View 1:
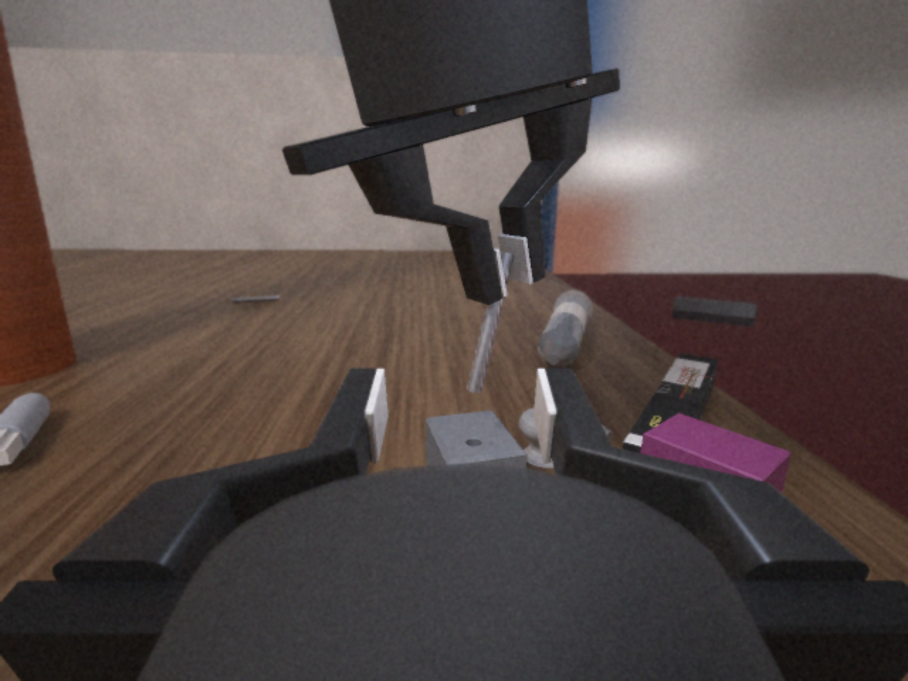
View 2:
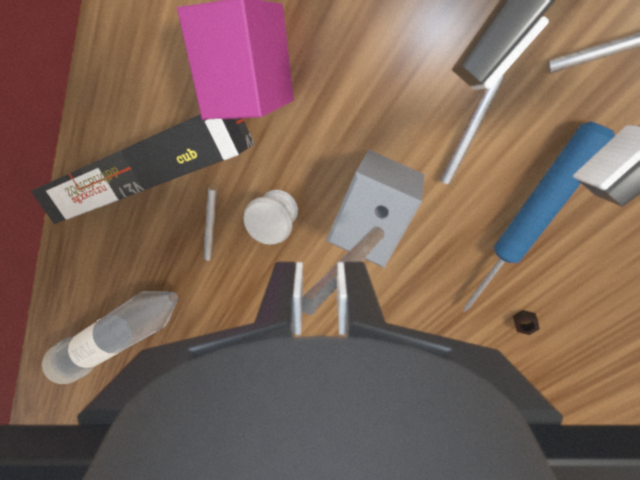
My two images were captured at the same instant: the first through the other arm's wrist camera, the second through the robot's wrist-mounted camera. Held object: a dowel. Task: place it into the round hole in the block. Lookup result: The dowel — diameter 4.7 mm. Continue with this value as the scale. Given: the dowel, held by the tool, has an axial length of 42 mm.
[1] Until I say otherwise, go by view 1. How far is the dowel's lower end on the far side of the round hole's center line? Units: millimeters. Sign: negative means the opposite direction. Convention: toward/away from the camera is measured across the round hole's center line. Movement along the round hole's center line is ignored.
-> -1.5
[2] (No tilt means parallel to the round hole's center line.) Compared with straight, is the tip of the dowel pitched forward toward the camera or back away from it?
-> The tip is pitched forward toward the camera.
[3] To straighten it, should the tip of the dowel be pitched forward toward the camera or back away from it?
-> The tip should be pitched back away from the camera.
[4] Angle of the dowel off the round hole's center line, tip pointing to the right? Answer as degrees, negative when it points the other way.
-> -12
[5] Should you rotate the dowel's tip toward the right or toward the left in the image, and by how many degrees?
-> Toward the right, 12°
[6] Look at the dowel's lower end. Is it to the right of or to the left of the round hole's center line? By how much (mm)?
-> 0.2 mm left
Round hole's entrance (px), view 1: (473, 441)
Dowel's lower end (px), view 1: (474, 390)
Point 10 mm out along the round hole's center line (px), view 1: (474, 412)
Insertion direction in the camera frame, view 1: [-0.01, 0.95, 0.30]
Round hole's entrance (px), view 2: (381, 212)
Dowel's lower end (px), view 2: (377, 233)
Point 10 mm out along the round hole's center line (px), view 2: (377, 224)
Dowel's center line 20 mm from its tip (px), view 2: (349, 262)
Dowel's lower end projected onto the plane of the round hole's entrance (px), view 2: (384, 210)
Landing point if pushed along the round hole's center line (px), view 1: (472, 443)
